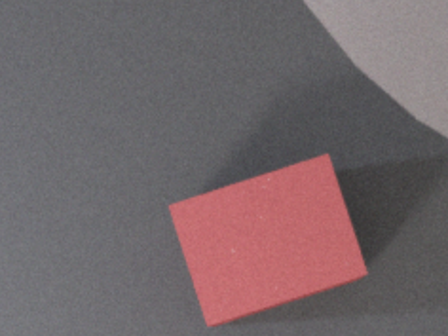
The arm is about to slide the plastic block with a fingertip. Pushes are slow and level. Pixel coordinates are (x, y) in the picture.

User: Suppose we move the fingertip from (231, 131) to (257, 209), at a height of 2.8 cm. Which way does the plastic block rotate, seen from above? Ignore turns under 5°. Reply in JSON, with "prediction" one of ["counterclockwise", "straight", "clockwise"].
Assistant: {"prediction": "straight"}
